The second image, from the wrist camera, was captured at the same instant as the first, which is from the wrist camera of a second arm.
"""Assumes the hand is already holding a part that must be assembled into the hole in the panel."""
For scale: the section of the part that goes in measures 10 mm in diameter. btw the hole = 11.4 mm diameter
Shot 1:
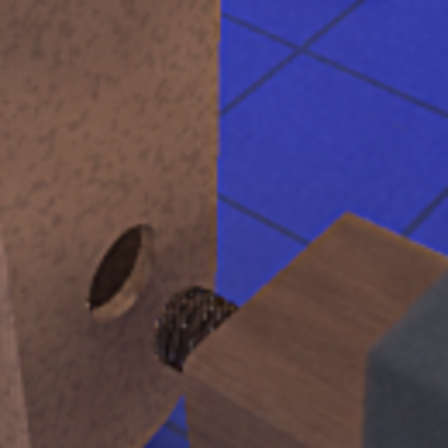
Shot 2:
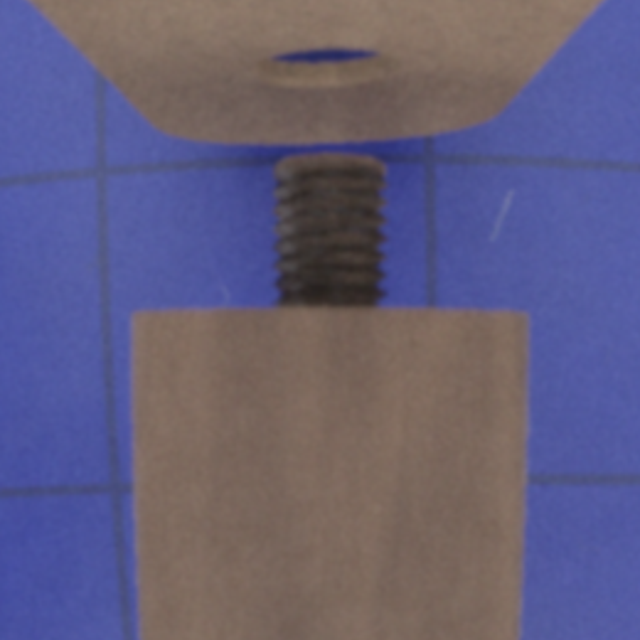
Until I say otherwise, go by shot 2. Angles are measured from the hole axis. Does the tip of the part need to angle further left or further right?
Further left
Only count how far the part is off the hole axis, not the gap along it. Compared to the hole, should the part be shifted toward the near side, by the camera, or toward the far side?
Toward the near side, 3.1 mm.
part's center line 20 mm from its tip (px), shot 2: [329, 397]
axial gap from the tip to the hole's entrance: 8.0 mm
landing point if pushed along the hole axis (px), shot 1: [125, 291]
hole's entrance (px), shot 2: [325, 68]
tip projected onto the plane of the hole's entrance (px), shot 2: [325, 77]
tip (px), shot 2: [330, 166]
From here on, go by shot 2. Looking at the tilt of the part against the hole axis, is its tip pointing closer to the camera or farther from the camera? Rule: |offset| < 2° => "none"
farther
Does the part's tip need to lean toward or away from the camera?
It needs to lean toward the camera.
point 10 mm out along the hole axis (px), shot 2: [330, 184]
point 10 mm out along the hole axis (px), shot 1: [193, 312]
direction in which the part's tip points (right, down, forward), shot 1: [-0.74, -0.36, 0.57]
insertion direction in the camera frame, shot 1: [-0.77, -0.40, 0.49]
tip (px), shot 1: [179, 322]
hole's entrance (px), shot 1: [124, 273]
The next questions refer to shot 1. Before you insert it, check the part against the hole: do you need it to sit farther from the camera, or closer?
Closer
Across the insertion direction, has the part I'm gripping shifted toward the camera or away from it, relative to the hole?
It has shifted away from the camera.
